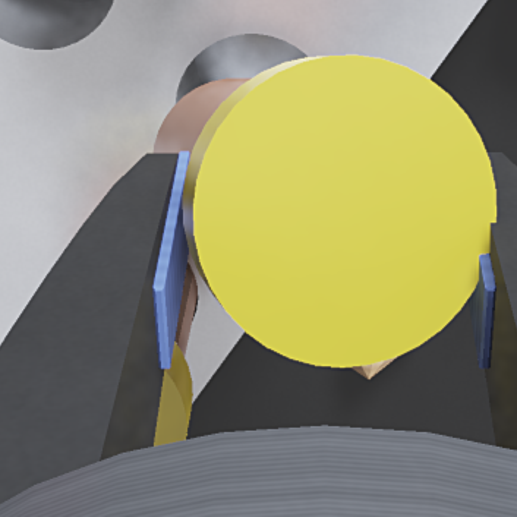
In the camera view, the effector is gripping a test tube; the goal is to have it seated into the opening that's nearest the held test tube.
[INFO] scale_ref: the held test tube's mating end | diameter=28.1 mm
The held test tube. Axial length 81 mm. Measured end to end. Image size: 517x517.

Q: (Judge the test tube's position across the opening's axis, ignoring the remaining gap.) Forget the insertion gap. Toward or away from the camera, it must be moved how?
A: Toward the camera
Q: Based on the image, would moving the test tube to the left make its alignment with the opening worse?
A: Yes
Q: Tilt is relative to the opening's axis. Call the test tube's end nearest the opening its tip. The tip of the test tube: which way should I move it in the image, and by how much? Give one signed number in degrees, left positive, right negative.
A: -10°
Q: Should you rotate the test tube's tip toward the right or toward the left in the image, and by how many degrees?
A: Toward the right, 10°
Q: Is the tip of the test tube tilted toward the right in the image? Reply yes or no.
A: no
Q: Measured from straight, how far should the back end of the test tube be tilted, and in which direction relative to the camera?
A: 19°, away from the camera
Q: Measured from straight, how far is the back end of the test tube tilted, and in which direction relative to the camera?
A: 19°, toward the camera
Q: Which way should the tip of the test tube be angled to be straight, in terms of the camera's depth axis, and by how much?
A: Toward the camera, 19°
